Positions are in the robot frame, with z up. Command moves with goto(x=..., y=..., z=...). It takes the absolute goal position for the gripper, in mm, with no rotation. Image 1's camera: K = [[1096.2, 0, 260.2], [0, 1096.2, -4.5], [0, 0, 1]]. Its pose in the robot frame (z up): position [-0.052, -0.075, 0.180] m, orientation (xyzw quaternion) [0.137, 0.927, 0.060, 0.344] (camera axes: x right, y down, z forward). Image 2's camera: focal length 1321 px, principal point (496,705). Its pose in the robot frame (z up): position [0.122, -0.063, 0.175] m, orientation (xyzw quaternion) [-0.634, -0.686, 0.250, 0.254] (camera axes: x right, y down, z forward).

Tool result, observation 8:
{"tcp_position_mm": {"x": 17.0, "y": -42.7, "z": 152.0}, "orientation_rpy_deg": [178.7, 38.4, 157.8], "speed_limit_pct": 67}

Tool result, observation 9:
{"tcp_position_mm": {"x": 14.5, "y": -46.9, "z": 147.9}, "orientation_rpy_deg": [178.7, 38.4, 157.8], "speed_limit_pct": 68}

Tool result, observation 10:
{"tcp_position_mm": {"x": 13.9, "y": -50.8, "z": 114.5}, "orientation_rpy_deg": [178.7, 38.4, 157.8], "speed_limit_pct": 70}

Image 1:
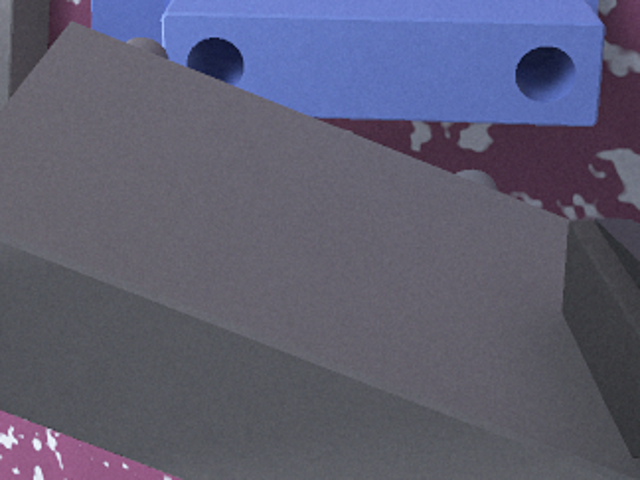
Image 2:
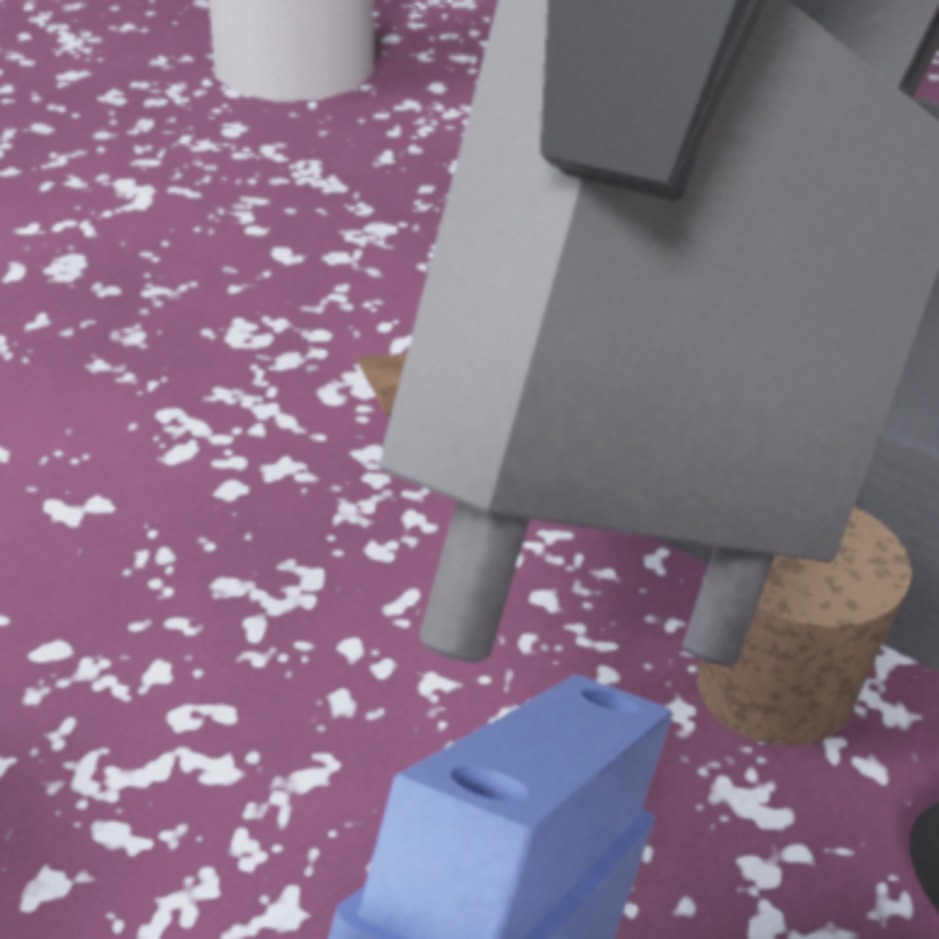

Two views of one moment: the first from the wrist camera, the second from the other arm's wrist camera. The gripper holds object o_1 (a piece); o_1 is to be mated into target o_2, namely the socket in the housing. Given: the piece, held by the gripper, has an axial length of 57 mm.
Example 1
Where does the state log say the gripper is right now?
{"x": 13.9, "y": -50.8, "z": 114.5}
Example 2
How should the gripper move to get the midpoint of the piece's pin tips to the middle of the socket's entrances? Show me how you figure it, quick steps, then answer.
Now at {"x": 13.9, "y": -50.8, "z": 114.5}
Move by {"x": -1.6, "y": -2.9, "z": -14.5}
x: 13.9 - 1.6 = 12.3
y: -50.8 - 2.9 = -53.7
z: 114.5 - 14.5 = 100.0
Answer: goto(x=12.3, y=-53.7, z=100.0)
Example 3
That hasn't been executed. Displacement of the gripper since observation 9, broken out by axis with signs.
{"x": -0.6, "y": -3.9, "z": -33.4}
